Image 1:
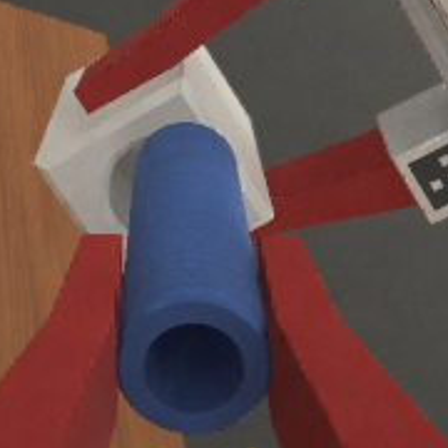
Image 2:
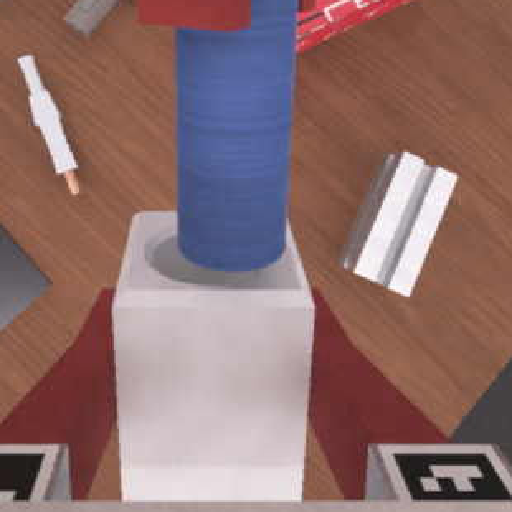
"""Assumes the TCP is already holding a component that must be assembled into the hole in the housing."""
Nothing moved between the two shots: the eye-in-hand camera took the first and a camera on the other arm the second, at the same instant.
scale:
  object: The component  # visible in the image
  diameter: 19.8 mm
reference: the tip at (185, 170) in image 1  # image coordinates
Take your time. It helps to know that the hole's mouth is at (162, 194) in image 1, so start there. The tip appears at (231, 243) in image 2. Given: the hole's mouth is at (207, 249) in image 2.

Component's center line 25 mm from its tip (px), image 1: (188, 231)
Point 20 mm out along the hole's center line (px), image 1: (162, 242)
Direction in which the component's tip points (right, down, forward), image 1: [0.02, -0.21, 0.98]
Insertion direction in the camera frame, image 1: [0.02, -0.21, 0.98]
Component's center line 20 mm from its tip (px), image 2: (233, 140)
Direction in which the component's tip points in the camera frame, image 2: [0.00, 0.95, 0.31]
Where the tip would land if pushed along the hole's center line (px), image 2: (230, 270)
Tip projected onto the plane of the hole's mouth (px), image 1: (185, 158)
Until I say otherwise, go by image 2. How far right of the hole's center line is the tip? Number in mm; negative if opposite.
5
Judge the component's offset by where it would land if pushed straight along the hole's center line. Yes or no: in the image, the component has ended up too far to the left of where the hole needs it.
No
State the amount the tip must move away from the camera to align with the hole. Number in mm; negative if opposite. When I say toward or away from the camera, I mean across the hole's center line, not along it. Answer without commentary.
8
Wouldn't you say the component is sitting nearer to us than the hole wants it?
Yes
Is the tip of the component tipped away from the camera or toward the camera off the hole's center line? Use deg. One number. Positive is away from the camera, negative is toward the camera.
0
